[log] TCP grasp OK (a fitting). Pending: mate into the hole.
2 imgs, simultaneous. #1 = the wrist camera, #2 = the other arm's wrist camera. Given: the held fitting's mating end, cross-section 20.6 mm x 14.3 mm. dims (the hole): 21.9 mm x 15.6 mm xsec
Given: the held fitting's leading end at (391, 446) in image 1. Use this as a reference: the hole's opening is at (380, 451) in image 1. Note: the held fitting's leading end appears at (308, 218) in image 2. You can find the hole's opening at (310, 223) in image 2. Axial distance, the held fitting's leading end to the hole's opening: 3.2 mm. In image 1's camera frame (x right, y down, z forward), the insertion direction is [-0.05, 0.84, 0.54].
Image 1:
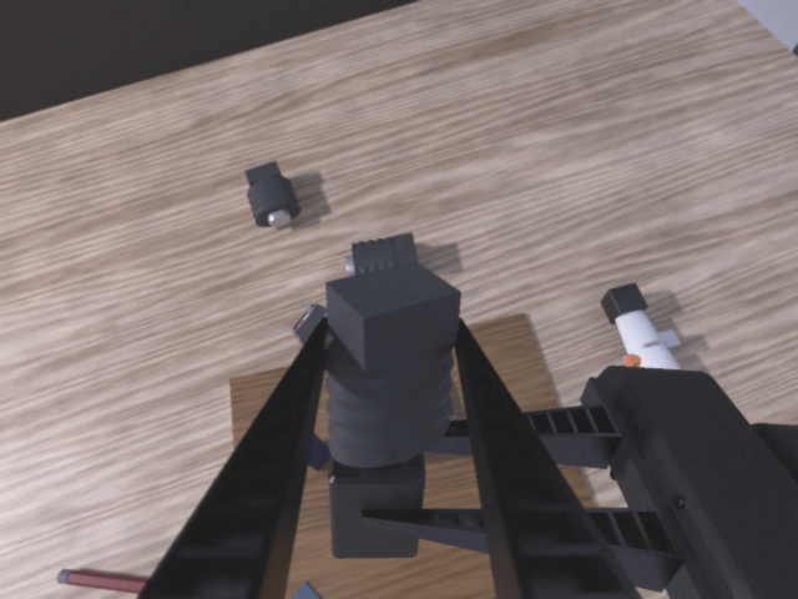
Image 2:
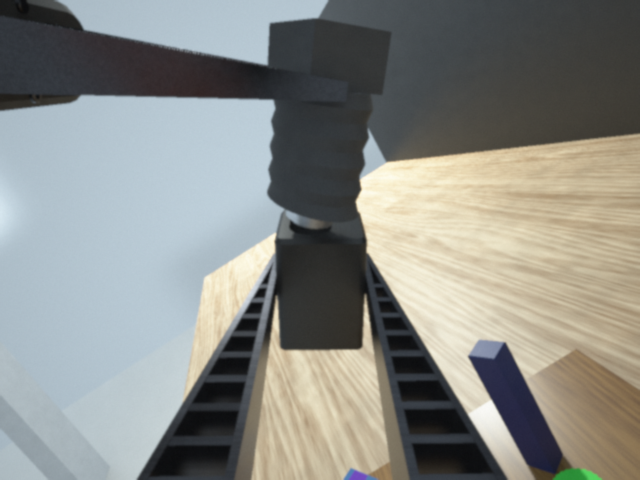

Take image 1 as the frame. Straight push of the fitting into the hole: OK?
Not yet. Tilt the fitting's rear end 6 degrees to the near side, pivoting on its leading end. Twist it 28 degrees clockwise, as seen from its rear end. Shift the fitting 3.7 mm left. Then guide it straight in.
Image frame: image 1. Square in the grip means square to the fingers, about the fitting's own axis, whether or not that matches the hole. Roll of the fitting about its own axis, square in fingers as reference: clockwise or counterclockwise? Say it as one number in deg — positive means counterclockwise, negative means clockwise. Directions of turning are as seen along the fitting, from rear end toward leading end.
+30
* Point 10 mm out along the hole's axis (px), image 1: (381, 431)
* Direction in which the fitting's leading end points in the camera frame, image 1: [-0.01, 0.89, 0.45]
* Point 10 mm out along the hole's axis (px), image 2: (310, 197)
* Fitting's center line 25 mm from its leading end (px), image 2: (315, 148)
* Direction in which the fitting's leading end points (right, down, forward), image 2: [-0.10, 0.93, 0.36]
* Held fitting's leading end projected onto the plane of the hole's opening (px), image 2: (309, 227)
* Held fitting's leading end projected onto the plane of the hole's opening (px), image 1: (391, 452)
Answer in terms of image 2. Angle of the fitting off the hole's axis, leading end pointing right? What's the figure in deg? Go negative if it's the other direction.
-6
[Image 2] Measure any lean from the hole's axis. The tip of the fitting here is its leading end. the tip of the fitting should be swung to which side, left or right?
right
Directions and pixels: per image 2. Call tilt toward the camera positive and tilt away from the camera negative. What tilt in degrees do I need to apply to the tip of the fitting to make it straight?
-2°
